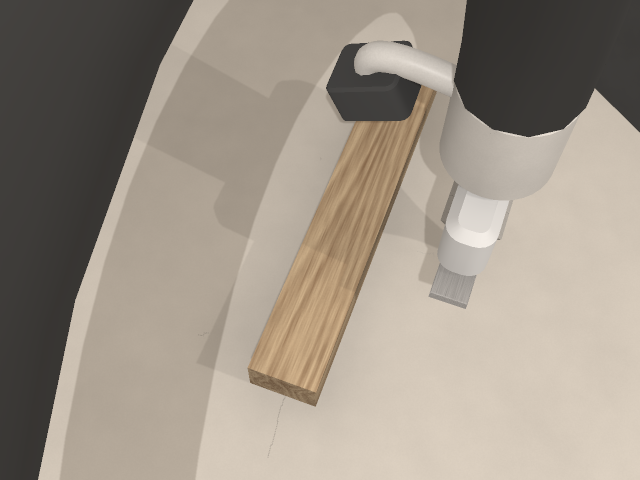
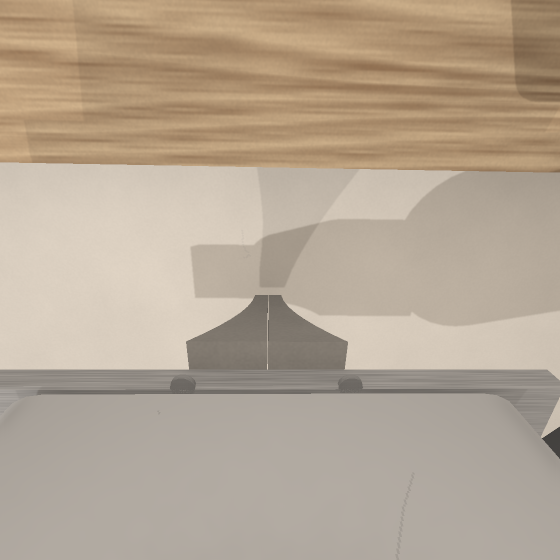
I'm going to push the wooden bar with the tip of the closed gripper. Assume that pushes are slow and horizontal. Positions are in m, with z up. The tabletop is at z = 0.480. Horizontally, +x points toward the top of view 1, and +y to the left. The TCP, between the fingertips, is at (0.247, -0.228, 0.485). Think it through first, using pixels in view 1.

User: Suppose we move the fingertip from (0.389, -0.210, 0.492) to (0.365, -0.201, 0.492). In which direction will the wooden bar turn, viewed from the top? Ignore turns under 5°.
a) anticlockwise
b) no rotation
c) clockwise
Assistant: Center of mass: (353, 213)
Path: (419, 55) to (407, 83)
The line of the push goes through the center of mass.
That leaves almost no lever to turn it.
Answer: b
